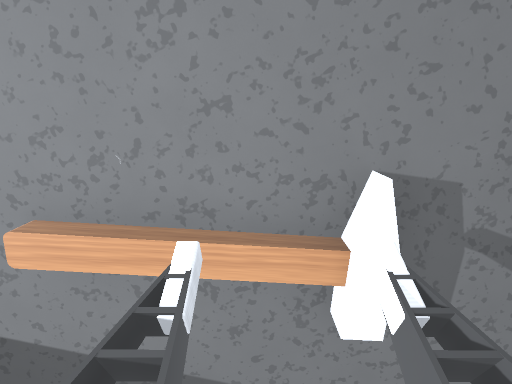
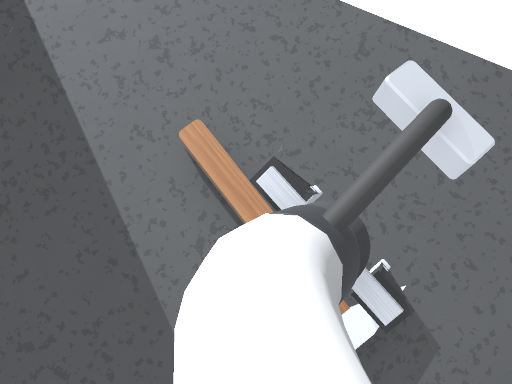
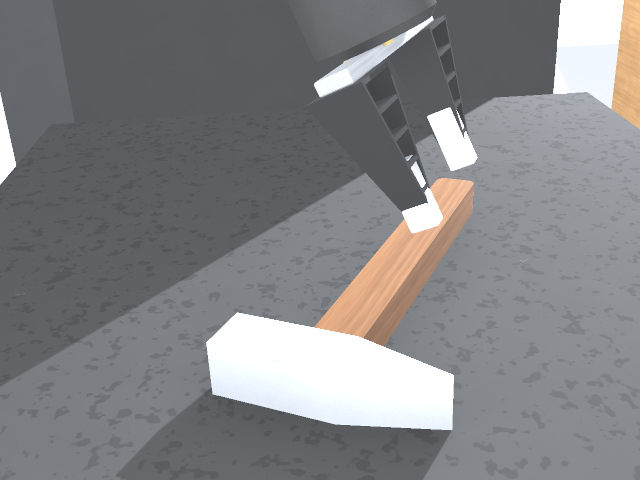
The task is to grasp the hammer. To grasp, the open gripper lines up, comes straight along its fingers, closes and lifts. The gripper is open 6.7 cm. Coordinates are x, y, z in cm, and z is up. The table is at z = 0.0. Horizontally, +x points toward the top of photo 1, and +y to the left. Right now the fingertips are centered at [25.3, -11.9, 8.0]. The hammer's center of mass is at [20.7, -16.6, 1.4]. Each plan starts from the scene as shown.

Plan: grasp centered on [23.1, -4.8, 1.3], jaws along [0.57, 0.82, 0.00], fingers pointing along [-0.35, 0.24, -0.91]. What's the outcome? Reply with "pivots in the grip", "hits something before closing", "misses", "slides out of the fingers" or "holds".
hits something before closing

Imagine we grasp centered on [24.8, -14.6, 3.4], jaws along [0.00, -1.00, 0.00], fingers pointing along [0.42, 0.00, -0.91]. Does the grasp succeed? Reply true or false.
false
